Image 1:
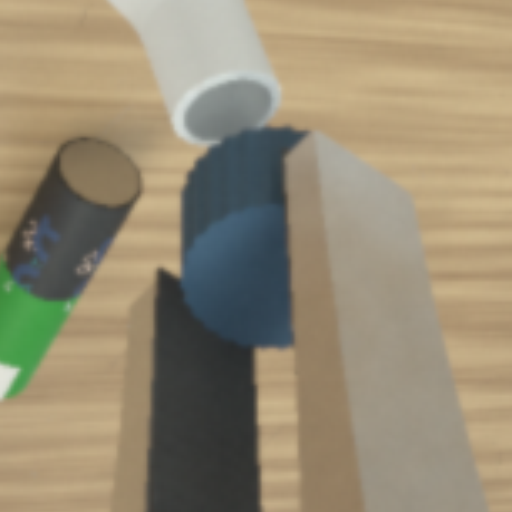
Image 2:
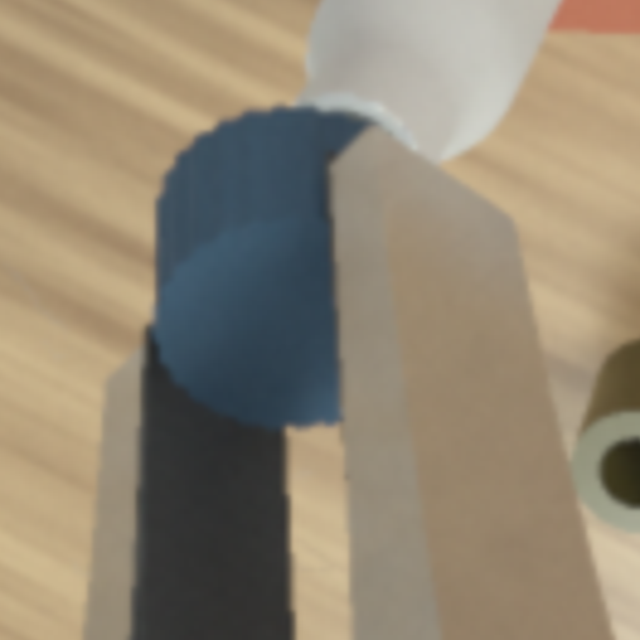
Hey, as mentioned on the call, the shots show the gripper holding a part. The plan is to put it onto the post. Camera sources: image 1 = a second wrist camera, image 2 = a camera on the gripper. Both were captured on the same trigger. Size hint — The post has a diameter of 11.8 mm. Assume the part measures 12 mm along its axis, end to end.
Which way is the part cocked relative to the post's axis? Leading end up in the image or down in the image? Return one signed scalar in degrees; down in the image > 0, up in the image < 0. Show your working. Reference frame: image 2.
Leading end at [288, 211]
10 mm back along its center line: [293, 305]
If it were straight, that would be at [251, 270]
The difference has a component of 35.5 px down in the image
At about 13.72 px/mm, that's 35.5 / 13.72 = 2.6 mm
Its back end leans asin(2.6 / 10) = 15° that way, so its leading end points up in the image
So: -15
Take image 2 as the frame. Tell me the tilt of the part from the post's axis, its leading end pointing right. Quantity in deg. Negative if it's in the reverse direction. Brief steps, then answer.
Leading end at [288, 211]
10 mm back along its center line: [293, 305]
If it were straight, that would be at [251, 270]
The difference has a component of 39.6 px right
At about 14.77 px/mm, that's 39.6 / 14.77 = 2.7 mm
Its back end leans asin(2.7 / 10) = 16° that way, so its leading end points left
So: -16
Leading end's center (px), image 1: [272, 199]
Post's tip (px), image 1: [227, 110]
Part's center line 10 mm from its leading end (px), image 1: [276, 264]
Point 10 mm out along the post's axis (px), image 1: [256, 184]
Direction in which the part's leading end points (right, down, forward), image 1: [0.00, -0.60, 0.80]
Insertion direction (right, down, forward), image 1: [-0.28, -0.75, 0.59]
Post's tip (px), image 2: [343, 170]
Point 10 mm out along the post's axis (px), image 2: [311, 223]
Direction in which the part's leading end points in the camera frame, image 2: [0.00, -0.60, 0.80]
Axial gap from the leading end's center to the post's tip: 11.3 mm
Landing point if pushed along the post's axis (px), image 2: [326, 152]
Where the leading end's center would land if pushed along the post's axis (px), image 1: [239, 115]
